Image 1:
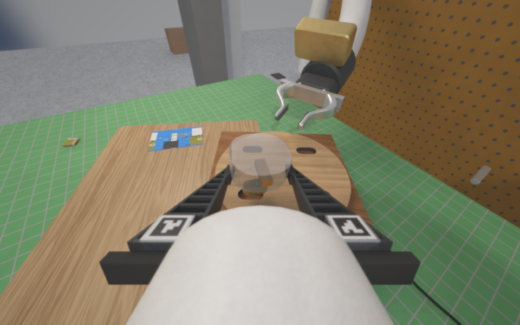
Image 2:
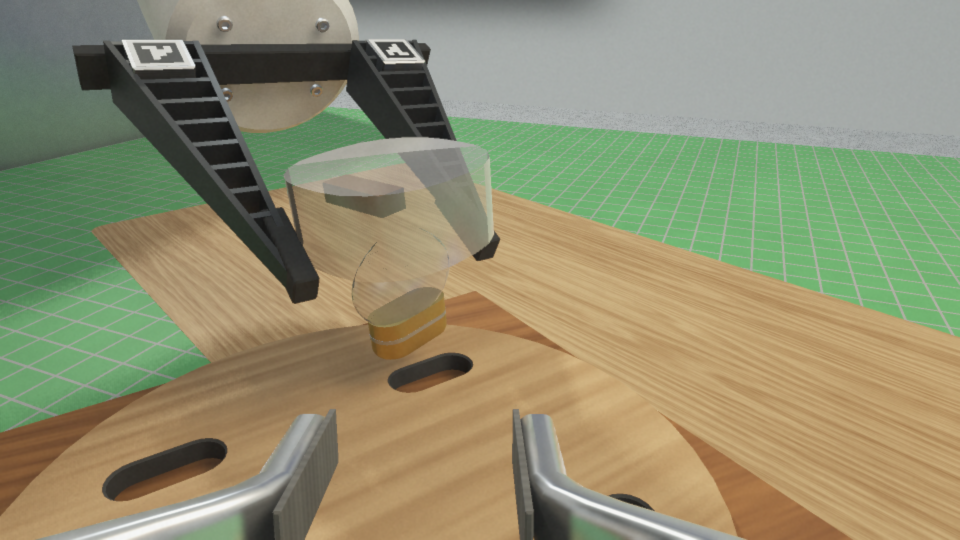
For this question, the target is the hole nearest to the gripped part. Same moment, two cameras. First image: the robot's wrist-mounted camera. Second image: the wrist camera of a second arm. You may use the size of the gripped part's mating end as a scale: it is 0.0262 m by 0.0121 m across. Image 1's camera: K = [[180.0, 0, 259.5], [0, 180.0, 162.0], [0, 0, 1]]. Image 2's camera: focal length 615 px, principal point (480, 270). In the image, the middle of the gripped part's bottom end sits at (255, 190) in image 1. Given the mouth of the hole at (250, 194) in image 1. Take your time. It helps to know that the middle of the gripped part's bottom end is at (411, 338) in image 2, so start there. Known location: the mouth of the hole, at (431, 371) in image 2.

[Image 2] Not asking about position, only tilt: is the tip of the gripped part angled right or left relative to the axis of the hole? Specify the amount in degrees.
right, 4°
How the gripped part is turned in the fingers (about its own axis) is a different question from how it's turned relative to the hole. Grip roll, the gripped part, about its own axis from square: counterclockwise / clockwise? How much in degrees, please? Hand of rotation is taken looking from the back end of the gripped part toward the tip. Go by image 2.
counterclockwise, 16°
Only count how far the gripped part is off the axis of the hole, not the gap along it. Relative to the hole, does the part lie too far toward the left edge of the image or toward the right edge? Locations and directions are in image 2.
It lies too far toward the left edge.
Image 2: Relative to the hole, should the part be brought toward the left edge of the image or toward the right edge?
It should be brought toward the right edge.
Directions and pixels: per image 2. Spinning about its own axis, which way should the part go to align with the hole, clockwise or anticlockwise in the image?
It should go clockwise.
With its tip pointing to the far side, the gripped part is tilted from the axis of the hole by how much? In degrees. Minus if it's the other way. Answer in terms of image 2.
+1
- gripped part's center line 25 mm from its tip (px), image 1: (257, 174)
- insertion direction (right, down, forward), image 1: [-0.03, 0.70, 0.71]
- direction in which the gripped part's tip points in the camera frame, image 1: [-0.10, 0.69, 0.72]
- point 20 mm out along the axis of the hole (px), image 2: (429, 314)
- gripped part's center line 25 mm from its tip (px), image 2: (401, 263)
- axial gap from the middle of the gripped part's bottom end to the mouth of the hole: 11.9 mm
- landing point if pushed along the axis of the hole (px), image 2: (412, 371)
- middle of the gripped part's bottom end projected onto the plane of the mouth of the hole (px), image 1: (255, 196)
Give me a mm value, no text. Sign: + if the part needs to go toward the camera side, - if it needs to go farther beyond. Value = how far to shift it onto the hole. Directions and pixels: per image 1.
-3.3
